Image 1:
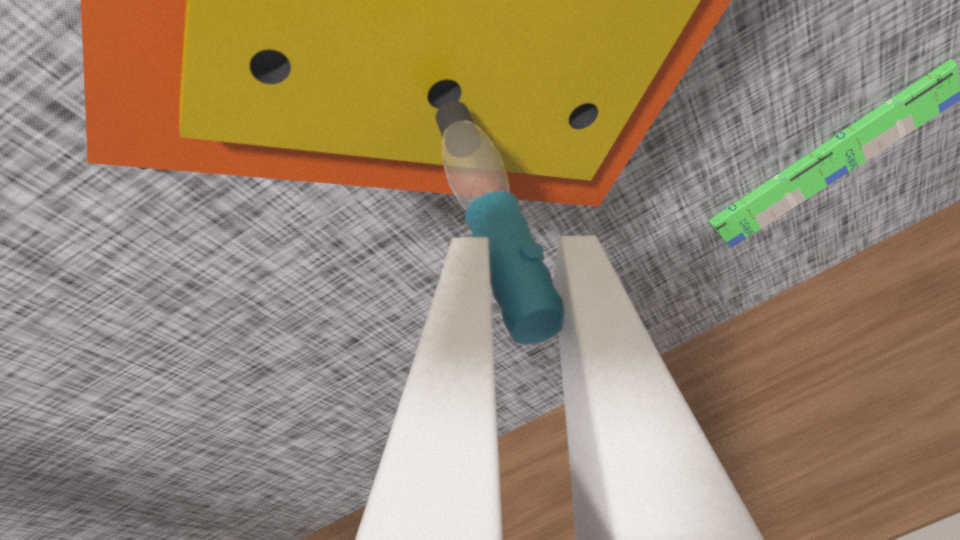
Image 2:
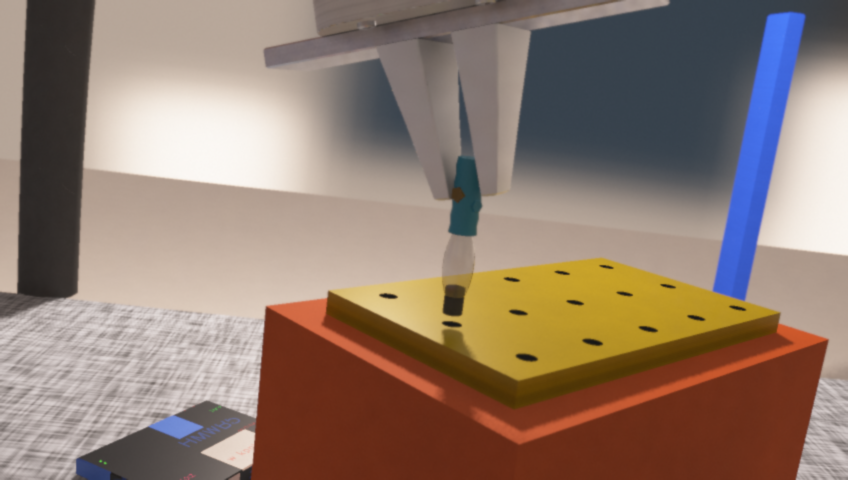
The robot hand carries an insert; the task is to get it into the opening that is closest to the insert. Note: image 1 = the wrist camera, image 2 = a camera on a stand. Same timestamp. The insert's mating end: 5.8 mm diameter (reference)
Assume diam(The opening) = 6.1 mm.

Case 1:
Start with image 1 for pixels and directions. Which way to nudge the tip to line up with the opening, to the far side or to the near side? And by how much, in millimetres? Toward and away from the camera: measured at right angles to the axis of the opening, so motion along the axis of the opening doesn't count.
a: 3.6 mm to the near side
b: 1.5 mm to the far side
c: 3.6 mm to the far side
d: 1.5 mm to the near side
d
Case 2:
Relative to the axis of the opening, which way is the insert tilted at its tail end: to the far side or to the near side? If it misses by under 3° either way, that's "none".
none
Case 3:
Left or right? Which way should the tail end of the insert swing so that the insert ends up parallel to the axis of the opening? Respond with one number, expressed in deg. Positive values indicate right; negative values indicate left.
+0.4
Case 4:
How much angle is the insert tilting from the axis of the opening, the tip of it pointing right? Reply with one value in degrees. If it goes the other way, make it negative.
+0.4
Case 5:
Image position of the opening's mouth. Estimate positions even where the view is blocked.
[444, 94]
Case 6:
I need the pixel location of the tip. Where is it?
[451, 114]
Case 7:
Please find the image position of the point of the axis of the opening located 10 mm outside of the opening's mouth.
[459, 130]
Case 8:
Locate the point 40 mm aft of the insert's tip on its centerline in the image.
[526, 295]
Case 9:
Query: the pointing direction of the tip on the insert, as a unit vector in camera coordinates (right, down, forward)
[-0.27, -0.75, 0.61]
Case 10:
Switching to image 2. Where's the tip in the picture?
[452, 313]
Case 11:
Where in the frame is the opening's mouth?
[451, 324]
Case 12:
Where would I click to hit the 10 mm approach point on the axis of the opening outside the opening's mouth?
[456, 291]
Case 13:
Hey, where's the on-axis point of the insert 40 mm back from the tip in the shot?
[469, 176]
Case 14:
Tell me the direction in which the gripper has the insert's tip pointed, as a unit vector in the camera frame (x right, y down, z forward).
[-0.11, 0.97, 0.21]
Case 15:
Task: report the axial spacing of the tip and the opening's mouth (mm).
3.7 mm
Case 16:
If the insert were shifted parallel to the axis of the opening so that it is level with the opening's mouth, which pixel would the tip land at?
[450, 325]
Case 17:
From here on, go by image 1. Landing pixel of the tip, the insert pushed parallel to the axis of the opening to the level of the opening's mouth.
[446, 101]
